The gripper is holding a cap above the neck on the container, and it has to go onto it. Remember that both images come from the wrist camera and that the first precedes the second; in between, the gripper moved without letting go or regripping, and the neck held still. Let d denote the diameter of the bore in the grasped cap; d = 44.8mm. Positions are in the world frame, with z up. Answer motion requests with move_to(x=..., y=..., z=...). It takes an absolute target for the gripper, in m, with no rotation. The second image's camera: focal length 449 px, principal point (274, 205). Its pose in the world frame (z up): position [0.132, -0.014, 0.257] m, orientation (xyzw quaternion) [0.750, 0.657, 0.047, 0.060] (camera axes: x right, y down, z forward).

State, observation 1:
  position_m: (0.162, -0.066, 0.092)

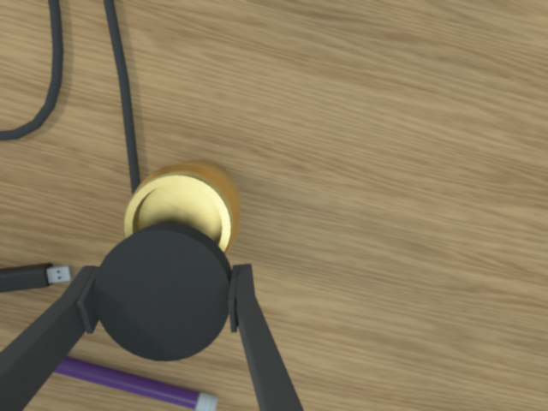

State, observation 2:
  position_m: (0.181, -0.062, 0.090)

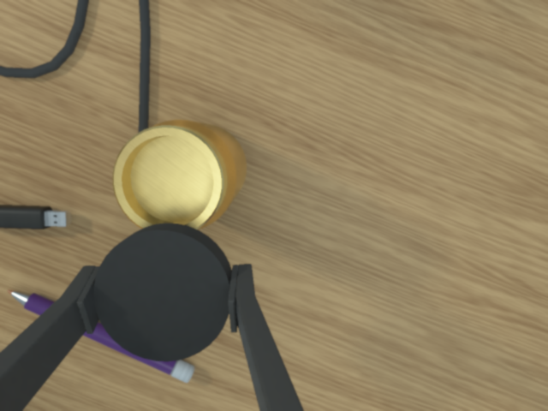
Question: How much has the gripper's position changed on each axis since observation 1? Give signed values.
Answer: (0.019, 0.004, -0.002)
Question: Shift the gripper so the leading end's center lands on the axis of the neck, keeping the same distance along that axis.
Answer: move_to(x=0.141, y=-0.057, z=0.090)
